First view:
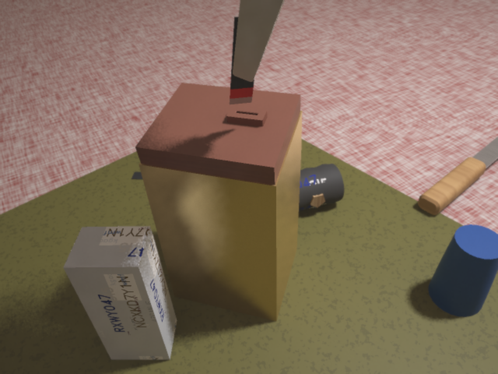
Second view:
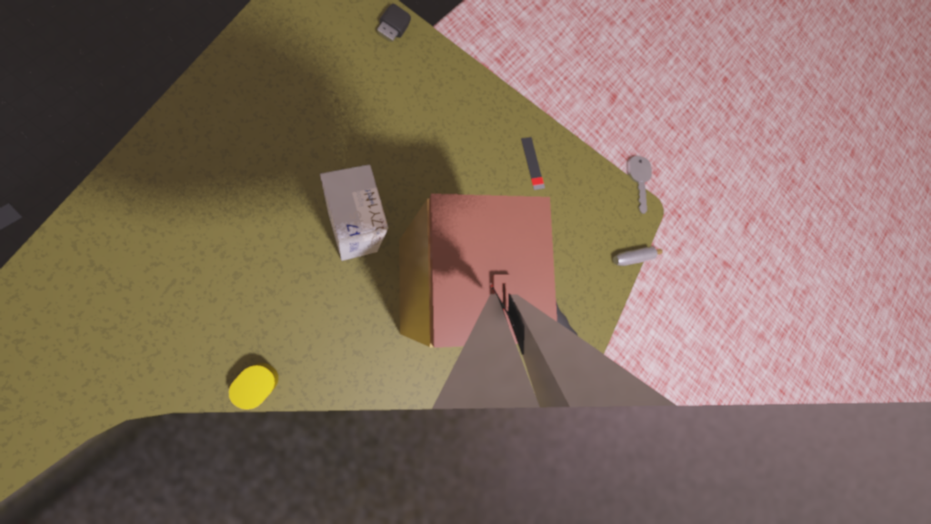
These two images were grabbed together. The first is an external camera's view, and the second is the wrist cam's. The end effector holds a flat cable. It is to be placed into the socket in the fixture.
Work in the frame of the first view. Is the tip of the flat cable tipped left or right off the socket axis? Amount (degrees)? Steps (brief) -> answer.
Tip at (240, 102)
10 mm back along its center line: (241, 87)
If it were straight, that would be at (238, 84)
The difference has a component of 2.9 px right
At about 2.17 px/mm, that's 2.9 / 2.17 = 1.3 mm
Its rear end leans asin(1.3 / 10) = 7° that way, so its tip points left
Answer: left, 7 deg

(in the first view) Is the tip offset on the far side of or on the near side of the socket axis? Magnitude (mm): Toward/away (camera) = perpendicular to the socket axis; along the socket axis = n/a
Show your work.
The first view: tip at (240, 102), socket at (246, 112)
The second view: tip at (496, 294), socket at (504, 295)
Let g be the gap along the axis, d the offset away from the first view's camera, and s the offset to the right in the first view
s ≈ -2.6 mm
In the first view it looks 4.9 mm out along the axis: 0.81 g + 0.58 d = 4.9
In the second view it looks -3.4 mm out along the axis: 0.29 g + 0.93 d + 0.23 s = -3.4
Solving: g = 10.6 mm, d = -6.3 mm
Answer: near side, 6.3 mm

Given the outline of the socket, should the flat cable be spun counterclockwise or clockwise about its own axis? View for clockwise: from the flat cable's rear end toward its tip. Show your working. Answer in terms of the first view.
Across its tip, its midline runs from (229, 104) to (251, 101)
Matched to the socket, that would run from (229, 99) to (251, 105)
So it's rolled about 28° counterclockwise
Answer: clockwise

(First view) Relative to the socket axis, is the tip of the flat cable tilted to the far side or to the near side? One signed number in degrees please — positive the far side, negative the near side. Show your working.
If it were straight, the flat cable would be seen about 56° from end-on
It's seen about 43° from end-on
Its rear end leans 56 - 43 = 13° to the near side, so its tip points to the far side
Answer: 13

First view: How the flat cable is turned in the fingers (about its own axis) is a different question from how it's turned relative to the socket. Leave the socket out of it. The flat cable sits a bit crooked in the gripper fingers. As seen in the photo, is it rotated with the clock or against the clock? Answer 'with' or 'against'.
against
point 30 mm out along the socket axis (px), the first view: (241, 58)
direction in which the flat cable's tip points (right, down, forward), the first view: [-0.08, 0.52, 0.85]
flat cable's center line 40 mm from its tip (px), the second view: (508, 315)
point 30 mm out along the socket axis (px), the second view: (526, 292)
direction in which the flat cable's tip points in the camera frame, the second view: [-0.01, -0.09, 1.00]
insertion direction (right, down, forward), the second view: [-0.18, 0.12, 0.98]
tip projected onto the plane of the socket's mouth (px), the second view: (490, 295)
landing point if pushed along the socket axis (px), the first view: (242, 120)

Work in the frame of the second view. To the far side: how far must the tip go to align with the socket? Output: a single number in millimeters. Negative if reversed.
6.7

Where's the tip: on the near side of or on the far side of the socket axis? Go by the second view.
near side

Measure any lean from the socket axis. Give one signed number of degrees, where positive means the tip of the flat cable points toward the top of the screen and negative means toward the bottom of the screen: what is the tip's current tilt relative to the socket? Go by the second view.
11
